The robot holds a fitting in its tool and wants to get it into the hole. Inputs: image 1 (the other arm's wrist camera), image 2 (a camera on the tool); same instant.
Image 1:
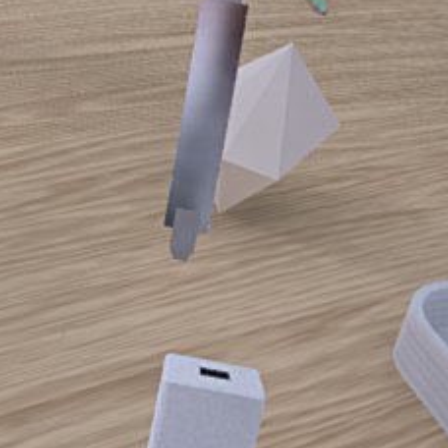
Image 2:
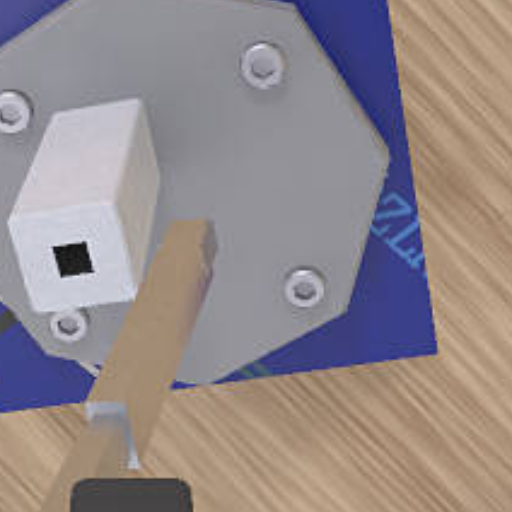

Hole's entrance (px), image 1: (214, 373)
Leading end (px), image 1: (179, 258)
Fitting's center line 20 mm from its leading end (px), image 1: (204, 124)
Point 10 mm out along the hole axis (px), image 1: (229, 299)
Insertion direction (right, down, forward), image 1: [-0.15, 0.94, 0.31]
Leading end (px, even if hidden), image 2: (201, 227)
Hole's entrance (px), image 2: (73, 259)
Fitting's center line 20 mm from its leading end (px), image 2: (160, 324)
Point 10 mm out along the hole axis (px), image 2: (60, 300)
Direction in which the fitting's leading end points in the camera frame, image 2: [0.26, -0.46, 0.85]
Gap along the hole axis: 11 mm
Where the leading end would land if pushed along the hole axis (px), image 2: (207, 183)
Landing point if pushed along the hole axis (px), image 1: (165, 333)
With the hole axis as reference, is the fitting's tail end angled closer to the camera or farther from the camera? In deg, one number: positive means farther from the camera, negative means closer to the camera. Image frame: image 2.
3
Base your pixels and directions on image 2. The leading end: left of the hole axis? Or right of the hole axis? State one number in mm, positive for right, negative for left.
13
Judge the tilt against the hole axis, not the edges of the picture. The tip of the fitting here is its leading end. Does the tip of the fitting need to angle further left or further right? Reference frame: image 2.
Further left
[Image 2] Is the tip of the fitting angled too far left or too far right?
Too far right
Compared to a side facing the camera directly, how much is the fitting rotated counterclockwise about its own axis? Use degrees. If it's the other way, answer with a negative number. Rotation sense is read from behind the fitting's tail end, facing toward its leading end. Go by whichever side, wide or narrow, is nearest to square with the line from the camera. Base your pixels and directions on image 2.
30
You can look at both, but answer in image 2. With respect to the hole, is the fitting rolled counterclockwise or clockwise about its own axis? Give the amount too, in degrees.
2° clockwise
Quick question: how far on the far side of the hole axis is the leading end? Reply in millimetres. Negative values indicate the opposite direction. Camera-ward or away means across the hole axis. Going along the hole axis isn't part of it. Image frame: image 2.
-13
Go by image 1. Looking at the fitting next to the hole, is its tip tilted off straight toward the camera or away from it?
Its tip is tilted off away from the camera.
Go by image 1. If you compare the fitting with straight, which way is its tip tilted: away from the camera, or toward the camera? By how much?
Away from the camera, 8 degrees
